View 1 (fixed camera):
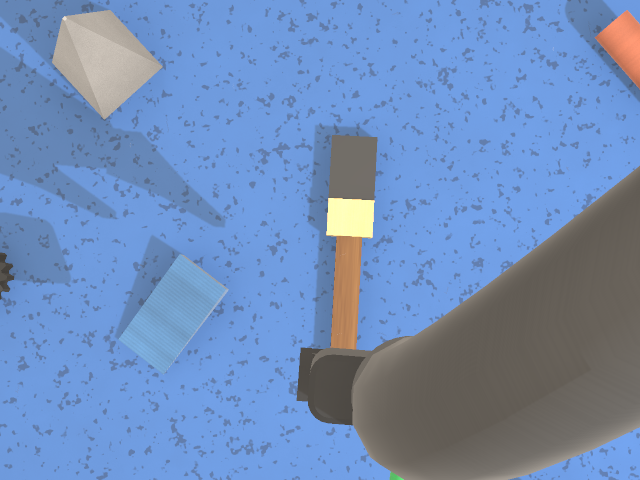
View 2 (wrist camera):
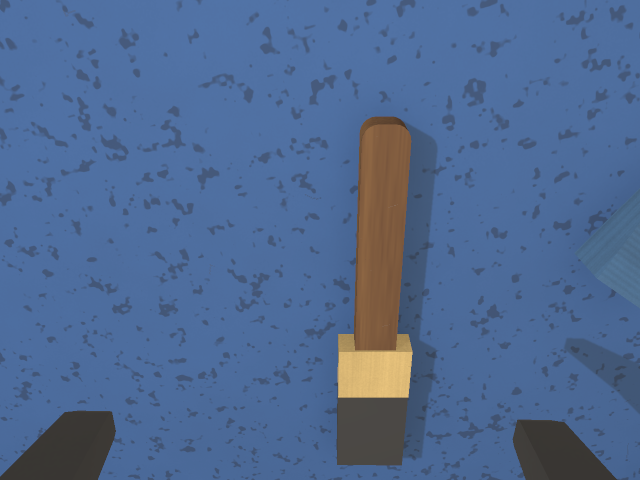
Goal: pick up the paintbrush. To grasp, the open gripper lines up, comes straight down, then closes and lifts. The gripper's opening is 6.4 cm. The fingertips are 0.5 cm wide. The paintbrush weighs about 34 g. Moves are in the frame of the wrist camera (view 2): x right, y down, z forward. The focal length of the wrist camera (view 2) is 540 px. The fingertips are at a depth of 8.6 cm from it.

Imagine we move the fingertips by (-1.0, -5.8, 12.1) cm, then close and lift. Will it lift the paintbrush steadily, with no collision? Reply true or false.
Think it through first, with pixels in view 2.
Open fingertips: (208, 165) and (374, 168)
Their height above the table: 0.5 cm
Way in: a finger hits the paintbrush at (376, 168).
Answer: false

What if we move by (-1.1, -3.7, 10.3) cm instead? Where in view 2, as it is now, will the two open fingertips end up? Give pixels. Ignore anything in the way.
(195, 217) and (377, 221)

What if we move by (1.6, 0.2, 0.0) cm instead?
(213, 433) and (614, 442)

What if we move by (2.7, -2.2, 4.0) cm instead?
(296, 270) and (569, 276)

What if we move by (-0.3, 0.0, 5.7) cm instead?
(185, 349) and (426, 353)
